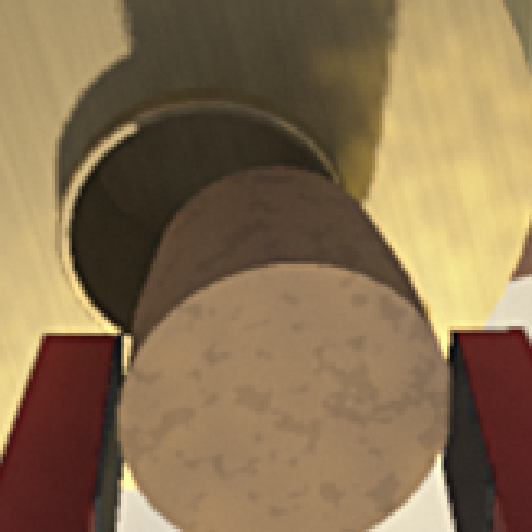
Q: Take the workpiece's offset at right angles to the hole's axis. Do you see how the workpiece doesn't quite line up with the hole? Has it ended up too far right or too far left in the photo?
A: It's ended up too far right.
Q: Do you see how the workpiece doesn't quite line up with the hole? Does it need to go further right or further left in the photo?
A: It needs to go further left.
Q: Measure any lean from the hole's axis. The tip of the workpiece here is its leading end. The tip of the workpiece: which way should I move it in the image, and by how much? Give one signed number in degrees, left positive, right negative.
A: -2.8°
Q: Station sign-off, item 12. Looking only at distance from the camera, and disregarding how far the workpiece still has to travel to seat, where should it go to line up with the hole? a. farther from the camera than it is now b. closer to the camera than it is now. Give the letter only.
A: b
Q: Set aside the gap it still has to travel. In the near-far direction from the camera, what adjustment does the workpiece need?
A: Move it nearer the camera.
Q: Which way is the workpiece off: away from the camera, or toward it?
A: away
